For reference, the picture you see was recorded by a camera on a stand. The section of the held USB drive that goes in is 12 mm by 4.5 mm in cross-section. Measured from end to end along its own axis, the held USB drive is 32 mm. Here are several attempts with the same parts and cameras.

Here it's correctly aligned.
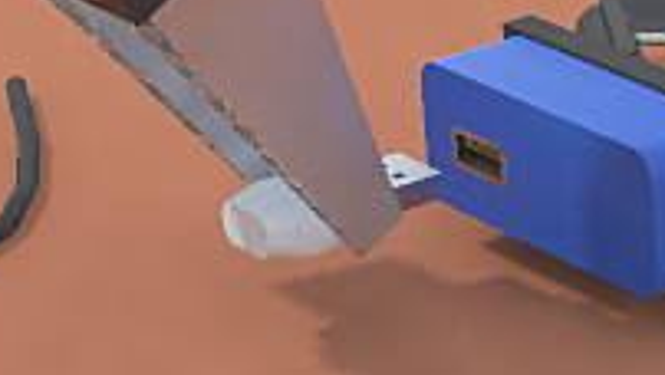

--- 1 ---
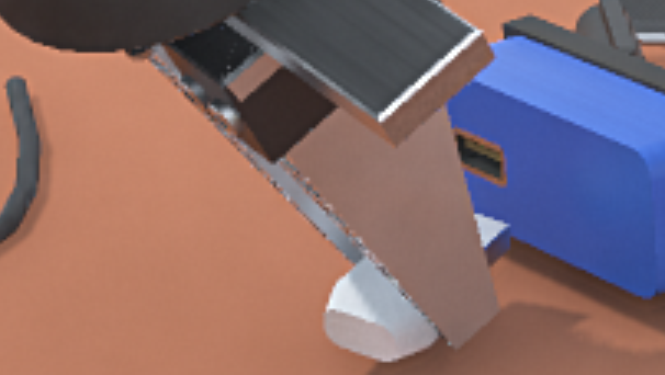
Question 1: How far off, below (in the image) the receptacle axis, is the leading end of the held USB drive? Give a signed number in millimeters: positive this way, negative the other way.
10.0

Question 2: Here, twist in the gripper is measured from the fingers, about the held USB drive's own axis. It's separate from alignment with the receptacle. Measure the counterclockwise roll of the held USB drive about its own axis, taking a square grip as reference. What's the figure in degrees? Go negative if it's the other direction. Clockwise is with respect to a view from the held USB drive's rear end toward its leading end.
-2

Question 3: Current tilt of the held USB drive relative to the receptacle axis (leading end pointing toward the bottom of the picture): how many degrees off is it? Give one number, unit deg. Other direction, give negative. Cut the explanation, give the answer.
-18

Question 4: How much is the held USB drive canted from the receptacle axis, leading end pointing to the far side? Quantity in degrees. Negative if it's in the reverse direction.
14

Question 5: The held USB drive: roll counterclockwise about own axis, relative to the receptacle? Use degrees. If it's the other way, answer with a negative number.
-10
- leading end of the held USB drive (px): (478,225)

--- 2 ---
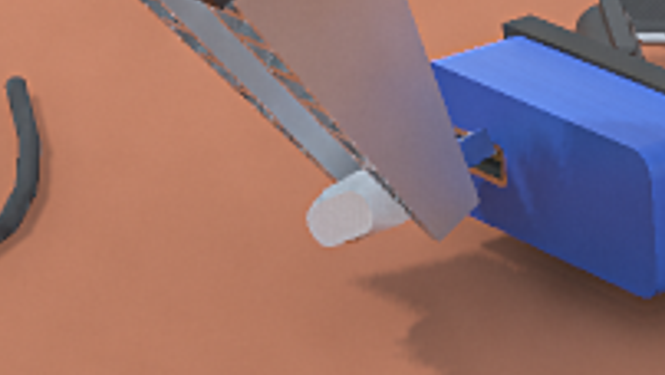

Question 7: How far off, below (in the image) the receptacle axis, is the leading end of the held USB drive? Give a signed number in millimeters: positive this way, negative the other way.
-1.6

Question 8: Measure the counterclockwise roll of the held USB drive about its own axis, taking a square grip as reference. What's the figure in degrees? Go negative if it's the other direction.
27

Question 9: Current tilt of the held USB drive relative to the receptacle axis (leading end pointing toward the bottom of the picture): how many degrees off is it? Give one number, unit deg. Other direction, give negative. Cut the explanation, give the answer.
-7

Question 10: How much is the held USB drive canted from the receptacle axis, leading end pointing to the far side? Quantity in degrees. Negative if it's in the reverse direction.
18

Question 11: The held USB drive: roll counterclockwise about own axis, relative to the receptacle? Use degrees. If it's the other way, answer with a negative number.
27
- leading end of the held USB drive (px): (465,150)
